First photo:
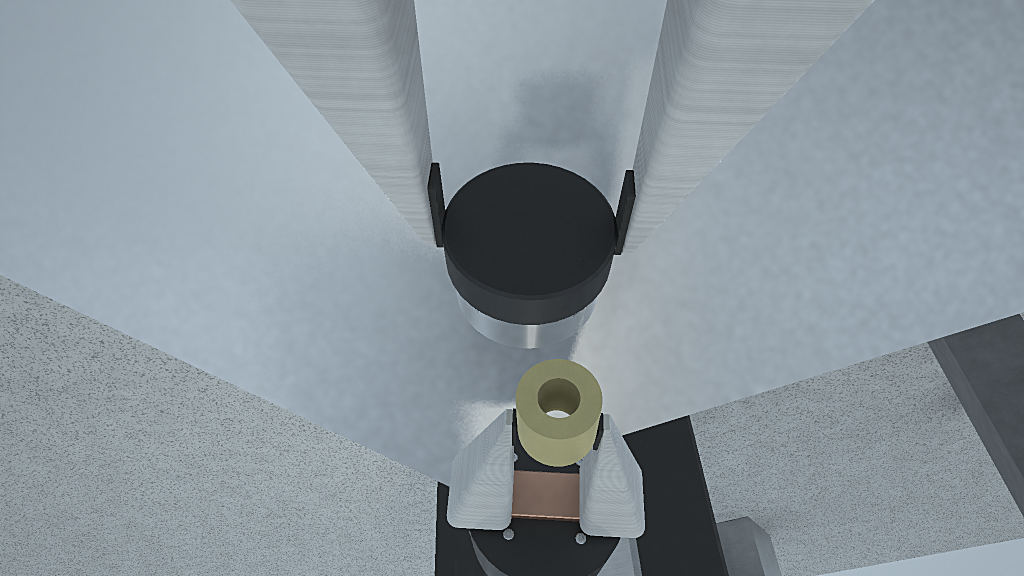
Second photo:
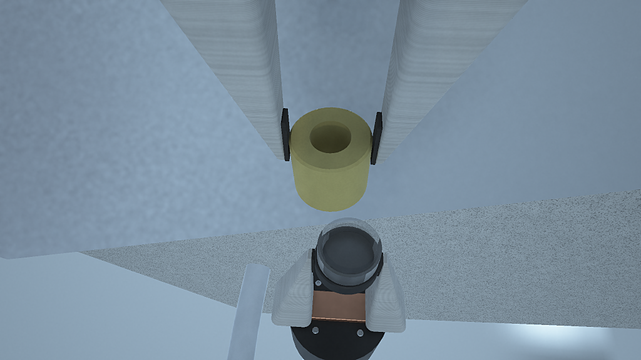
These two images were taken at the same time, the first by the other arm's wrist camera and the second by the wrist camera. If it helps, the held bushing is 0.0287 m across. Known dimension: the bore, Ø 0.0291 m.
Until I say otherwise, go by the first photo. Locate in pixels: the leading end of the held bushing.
(558, 397)

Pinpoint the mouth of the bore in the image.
(527, 285)

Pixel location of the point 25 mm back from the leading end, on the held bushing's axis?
(556, 426)

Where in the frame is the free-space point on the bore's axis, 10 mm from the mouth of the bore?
(526, 307)

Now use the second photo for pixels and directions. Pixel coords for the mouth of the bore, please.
(349, 246)

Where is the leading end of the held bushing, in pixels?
(330, 179)

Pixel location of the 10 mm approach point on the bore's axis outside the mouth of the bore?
(351, 237)

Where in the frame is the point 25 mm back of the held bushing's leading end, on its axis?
(330, 140)

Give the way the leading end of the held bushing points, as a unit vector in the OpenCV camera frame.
[0.03, 0.55, 0.84]

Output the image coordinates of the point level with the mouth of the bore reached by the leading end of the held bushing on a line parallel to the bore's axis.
(326, 247)

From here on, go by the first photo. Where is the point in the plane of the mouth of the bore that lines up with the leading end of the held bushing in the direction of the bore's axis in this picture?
(576, 292)

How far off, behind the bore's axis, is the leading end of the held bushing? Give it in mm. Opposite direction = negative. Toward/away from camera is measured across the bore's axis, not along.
-0.5

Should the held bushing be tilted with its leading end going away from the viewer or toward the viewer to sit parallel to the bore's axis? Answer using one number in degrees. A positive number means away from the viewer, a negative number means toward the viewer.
-1

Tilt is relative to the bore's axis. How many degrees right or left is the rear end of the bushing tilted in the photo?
2° right.

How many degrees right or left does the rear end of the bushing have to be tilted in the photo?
2° left.
